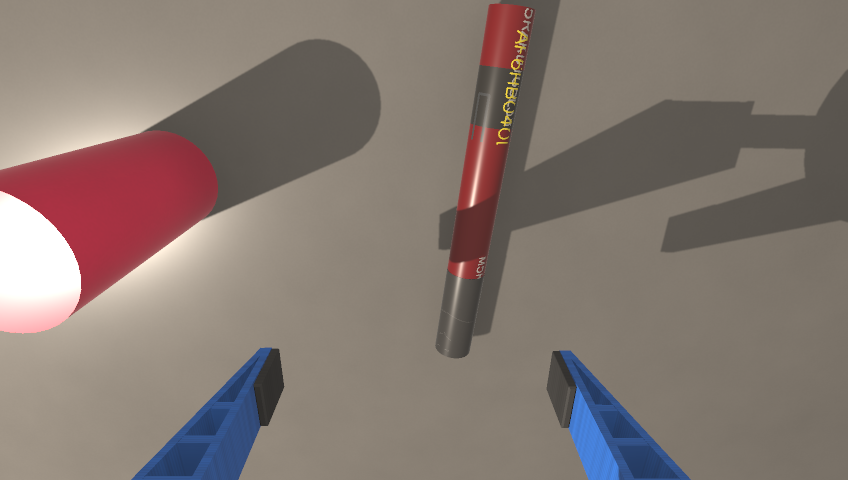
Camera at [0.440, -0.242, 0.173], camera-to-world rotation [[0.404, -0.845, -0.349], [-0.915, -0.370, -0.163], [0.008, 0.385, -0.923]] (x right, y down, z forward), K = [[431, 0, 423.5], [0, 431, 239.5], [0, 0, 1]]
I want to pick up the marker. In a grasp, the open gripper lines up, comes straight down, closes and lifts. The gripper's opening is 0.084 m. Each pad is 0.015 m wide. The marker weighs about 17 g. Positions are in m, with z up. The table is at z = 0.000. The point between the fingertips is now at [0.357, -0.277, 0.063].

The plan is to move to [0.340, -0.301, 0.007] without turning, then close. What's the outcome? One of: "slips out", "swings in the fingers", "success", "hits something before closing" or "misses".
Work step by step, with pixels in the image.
Open fingertips: [358, 331] and [541, 333]
Their height above the table: 0.007 m
Way in: clear.
The fingers overlap it by 0.009 m from their tips.
Width at the pads: 0.017 m
Once gripped, the pads press on it head-on.
Weight: about 17 g
Center of mass: [477, 204], 0.064 m horizontally from the middle of where it's gripped
The pads can hold that.
Answer: success

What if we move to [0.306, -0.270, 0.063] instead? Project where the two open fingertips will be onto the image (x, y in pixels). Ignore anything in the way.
[220, 468] and [458, 470]

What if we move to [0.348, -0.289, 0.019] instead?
[336, 323] and [534, 325]
